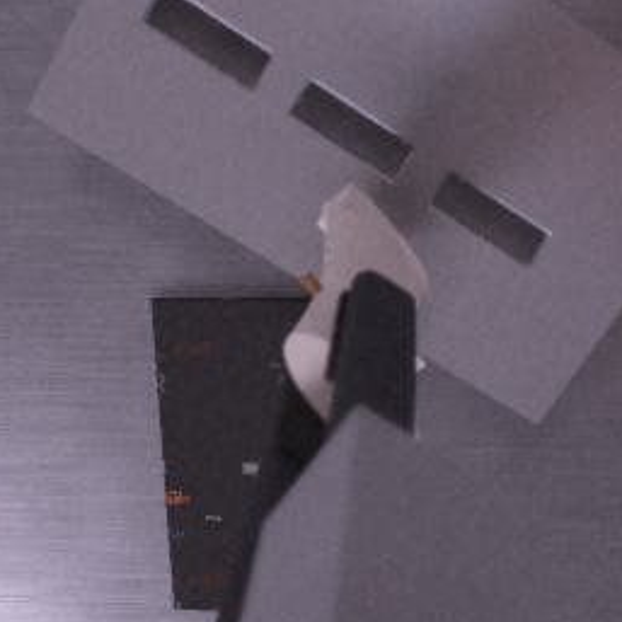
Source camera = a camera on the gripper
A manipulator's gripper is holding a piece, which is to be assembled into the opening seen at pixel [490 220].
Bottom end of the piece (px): (378, 221)
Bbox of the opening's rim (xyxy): [430, 171, 549, 267]
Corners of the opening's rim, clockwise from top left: (451, 171), (549, 235), (527, 267), (430, 204)
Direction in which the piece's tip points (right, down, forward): [0.02, -0.46, 0.89]
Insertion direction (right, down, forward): [0.01, -0.28, 0.96]
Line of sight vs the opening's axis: 10.0°
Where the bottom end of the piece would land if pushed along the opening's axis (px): (378, 220)

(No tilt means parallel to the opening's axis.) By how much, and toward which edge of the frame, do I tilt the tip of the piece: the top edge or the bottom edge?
11.2° toward the bottom edge

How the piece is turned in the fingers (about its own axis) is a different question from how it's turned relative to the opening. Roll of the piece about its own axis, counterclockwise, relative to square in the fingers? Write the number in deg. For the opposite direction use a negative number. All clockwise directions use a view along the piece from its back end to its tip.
-16.2

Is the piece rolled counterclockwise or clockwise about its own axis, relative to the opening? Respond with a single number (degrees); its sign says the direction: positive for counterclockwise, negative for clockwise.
-18.7

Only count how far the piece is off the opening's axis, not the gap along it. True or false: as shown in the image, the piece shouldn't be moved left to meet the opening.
True

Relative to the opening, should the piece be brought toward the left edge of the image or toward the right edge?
It should be brought toward the right edge.

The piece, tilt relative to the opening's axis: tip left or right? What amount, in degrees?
Right, 0.9°
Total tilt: 11.2°
